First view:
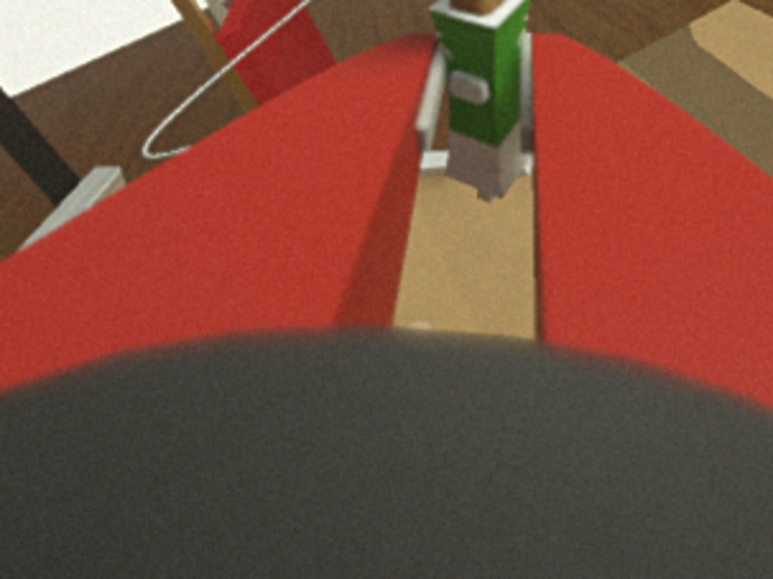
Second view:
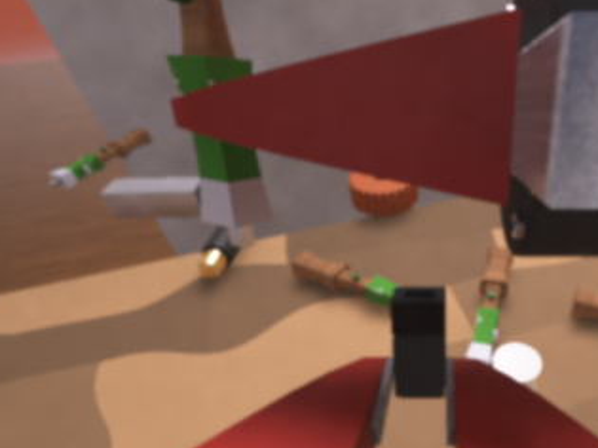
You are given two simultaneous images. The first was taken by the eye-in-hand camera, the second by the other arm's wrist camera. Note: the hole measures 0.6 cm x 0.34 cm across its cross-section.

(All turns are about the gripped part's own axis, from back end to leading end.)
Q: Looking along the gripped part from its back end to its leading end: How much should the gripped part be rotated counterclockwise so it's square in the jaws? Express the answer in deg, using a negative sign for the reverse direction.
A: 27
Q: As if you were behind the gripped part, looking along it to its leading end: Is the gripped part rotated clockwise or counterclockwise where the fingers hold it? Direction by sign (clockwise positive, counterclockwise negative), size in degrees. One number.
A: 27
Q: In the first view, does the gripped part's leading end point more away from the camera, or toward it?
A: Away
